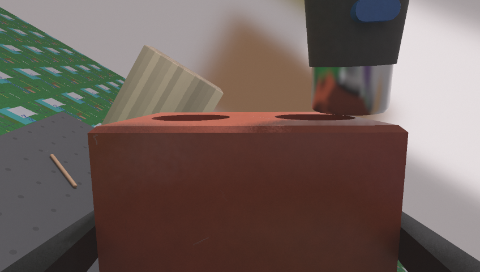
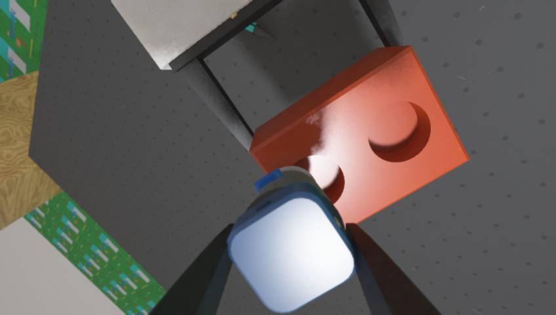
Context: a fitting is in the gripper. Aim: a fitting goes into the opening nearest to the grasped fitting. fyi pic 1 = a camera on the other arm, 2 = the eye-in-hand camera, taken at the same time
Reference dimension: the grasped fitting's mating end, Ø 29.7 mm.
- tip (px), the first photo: (348,108)
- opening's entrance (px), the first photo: (313,116)
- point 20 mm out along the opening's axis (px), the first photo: (315,69)
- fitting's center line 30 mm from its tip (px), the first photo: (352,30)
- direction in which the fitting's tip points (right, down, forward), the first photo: [0.05, 0.96, 0.27]
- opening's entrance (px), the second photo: (314,183)
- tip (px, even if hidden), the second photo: (291,191)
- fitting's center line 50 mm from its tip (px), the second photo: (291,227)
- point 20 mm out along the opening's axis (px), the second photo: (319,199)
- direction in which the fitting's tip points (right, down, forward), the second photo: [0.04, -0.18, 0.98]
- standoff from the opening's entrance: 3.7 mm
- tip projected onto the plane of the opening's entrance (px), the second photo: (290,189)
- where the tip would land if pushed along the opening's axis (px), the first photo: (347,117)
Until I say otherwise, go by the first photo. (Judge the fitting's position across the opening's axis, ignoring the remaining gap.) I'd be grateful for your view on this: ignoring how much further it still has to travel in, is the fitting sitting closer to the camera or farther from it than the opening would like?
closer
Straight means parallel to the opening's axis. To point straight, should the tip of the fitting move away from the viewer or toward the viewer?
toward
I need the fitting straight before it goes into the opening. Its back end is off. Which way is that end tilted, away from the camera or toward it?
Toward the camera.
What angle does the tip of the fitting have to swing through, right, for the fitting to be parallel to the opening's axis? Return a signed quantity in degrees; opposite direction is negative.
0
